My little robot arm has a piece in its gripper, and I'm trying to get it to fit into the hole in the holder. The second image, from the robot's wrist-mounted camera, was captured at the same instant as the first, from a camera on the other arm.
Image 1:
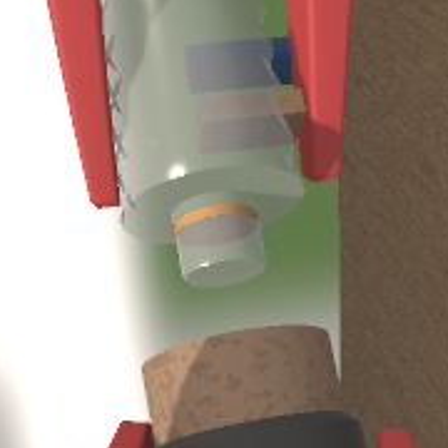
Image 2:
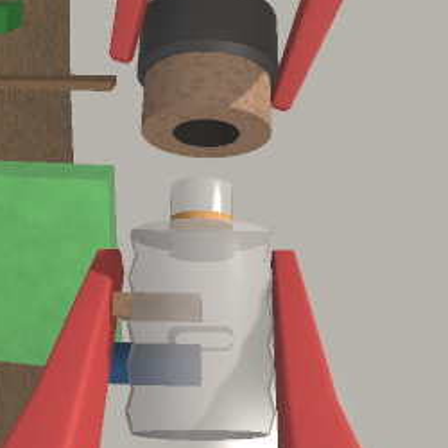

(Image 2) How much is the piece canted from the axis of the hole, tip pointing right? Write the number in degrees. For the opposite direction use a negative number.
0
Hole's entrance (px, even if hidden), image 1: (235,353)
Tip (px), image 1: (225,273)
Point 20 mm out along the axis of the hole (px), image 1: (207,199)
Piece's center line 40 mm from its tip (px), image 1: (178,5)
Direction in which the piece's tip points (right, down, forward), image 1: [0.22, 0.94, -0.25]
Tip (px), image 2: (202,186)
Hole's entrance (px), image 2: (206,133)
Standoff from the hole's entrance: 9.8 mm
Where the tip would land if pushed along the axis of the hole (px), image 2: (203,132)
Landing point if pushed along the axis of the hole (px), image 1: (240,352)
